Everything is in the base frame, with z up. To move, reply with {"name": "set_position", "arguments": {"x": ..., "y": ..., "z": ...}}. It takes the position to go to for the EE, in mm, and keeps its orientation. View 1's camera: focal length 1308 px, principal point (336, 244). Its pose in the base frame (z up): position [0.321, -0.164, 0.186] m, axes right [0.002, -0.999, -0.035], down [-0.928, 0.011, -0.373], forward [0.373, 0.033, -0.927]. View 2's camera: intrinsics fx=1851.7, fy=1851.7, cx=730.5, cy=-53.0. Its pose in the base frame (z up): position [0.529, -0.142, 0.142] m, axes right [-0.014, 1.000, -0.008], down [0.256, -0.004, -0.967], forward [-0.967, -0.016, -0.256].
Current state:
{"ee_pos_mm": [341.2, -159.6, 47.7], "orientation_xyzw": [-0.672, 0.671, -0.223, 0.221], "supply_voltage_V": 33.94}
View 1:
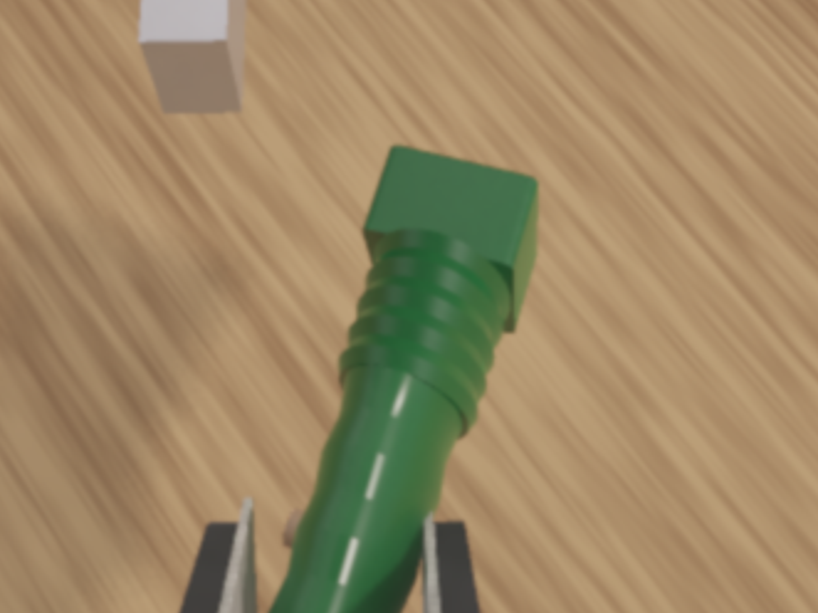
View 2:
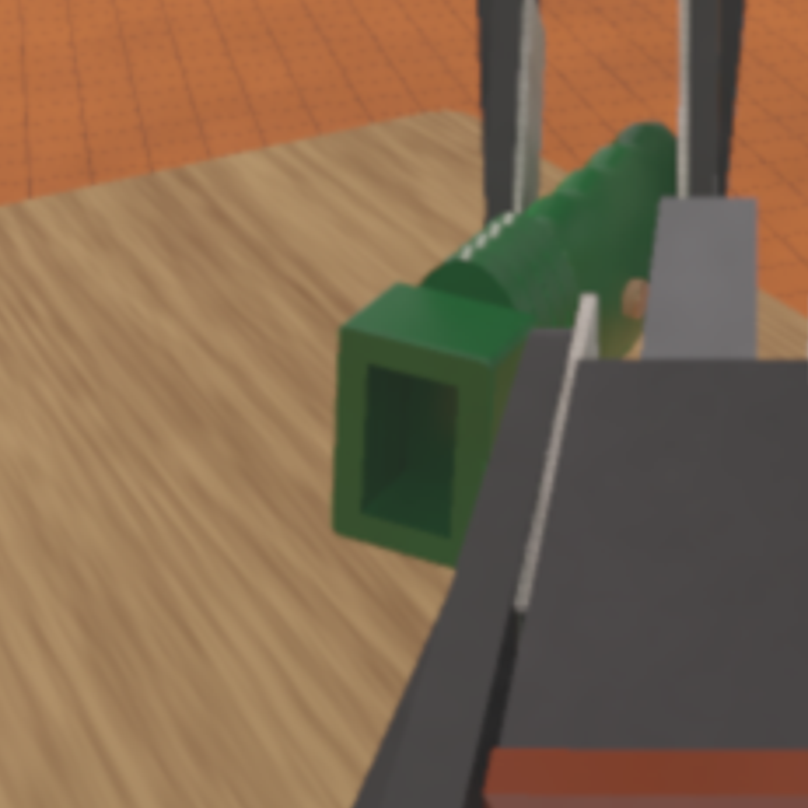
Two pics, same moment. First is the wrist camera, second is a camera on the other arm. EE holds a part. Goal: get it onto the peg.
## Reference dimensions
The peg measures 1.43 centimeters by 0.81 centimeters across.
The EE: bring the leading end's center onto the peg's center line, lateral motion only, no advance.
{"name": "set_position", "arguments": {"x": 341.3, "y": -132.0, "z": 67.3}}
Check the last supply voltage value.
33.94 V
